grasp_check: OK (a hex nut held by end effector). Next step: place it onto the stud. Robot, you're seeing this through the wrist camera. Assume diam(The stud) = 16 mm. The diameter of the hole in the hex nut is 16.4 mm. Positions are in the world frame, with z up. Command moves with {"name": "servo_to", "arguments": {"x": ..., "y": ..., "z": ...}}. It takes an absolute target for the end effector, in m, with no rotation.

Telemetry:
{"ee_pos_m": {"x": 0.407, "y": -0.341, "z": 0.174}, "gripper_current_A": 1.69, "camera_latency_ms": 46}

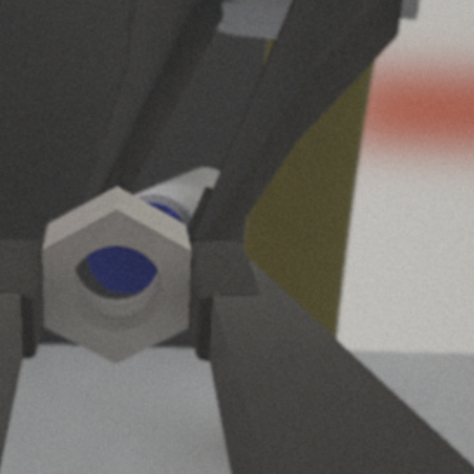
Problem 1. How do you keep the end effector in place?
{"name": "servo_to", "arguments": {"x": 0.407, "y": -0.341, "z": 0.174}}
